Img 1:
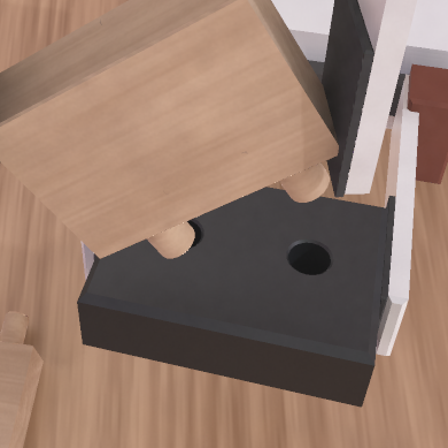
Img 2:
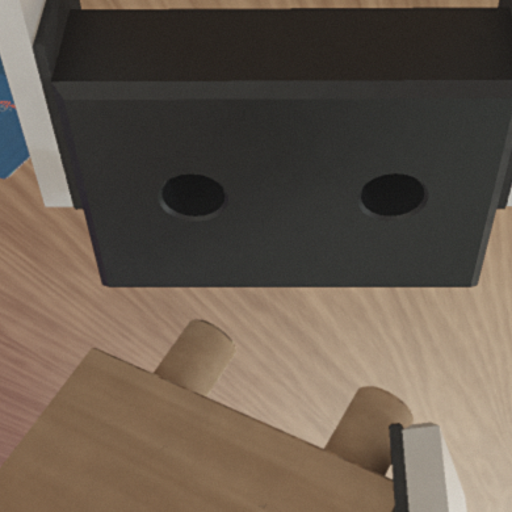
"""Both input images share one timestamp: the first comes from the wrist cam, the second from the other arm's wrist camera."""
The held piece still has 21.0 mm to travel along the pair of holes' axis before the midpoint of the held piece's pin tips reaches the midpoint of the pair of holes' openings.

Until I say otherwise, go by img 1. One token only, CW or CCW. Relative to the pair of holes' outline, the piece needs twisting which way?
CW

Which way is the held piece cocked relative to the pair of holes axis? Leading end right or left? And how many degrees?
31 deg right

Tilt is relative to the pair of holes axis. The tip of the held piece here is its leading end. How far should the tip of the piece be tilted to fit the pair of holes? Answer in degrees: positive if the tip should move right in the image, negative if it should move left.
-31°

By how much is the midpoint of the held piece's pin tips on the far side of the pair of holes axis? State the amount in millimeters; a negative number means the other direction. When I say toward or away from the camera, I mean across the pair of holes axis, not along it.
-11.3

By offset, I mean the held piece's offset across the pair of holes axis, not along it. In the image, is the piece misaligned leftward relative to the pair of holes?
Yes

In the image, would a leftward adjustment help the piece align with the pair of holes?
No
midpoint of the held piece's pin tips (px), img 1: (242, 216)
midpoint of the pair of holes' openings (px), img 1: (244, 244)
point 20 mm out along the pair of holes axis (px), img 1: (250, 179)
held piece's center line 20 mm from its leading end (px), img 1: (189, 150)
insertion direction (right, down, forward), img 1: [0.01, 0.72, 0.69]
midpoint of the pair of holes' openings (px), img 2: (292, 198)
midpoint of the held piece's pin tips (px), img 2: (295, 366)
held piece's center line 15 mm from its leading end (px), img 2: (237, 458)
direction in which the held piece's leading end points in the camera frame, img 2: [0.51, -0.72, 0.47]
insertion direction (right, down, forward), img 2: [0.01, -0.74, 0.67]
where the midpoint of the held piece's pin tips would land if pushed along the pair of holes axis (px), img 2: (294, 248)
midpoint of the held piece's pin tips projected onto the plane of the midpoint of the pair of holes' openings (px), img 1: (236, 284)

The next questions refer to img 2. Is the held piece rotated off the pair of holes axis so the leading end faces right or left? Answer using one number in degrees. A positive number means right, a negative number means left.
30

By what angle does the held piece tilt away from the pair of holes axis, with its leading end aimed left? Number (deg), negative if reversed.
-30

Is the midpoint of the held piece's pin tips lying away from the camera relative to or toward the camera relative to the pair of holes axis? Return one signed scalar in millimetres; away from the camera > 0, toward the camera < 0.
11.4

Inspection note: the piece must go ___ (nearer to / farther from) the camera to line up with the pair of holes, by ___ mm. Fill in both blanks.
Nearer to, 11.4 mm
